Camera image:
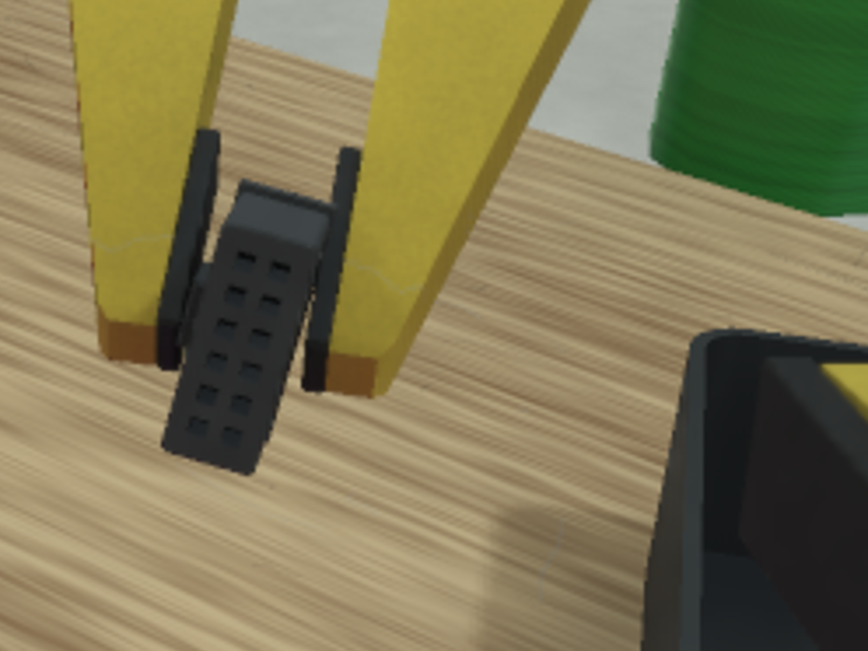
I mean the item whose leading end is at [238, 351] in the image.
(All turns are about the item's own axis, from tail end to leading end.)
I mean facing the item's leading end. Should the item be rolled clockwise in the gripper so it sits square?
no

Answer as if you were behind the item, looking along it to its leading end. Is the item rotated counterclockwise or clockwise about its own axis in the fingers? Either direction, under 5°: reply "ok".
counterclockwise

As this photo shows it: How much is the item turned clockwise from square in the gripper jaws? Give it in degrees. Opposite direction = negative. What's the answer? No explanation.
+8

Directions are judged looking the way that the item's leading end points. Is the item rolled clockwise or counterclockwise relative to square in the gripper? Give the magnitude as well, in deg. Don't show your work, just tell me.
counterclockwise, 8°
